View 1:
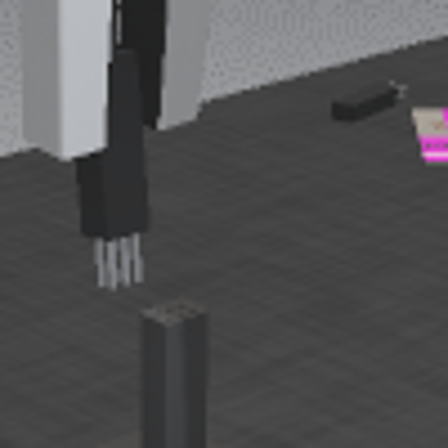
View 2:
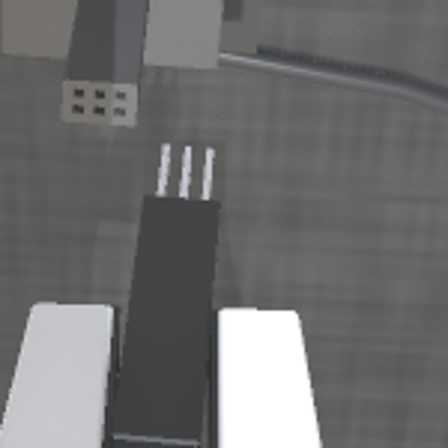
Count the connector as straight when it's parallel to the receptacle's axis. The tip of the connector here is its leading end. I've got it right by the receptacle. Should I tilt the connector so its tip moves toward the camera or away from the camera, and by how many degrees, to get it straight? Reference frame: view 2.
Tip away from the camera, 10°
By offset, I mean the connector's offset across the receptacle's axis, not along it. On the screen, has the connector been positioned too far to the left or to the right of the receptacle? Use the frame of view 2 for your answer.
It has been positioned too far to the right.
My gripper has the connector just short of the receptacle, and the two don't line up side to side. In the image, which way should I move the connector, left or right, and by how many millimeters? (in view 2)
Left, 11.1 mm
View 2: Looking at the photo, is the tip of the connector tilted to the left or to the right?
To the right.
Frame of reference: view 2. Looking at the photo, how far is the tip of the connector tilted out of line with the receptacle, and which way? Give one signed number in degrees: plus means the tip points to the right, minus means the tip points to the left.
2°
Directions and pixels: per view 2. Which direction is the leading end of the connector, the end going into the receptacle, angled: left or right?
right
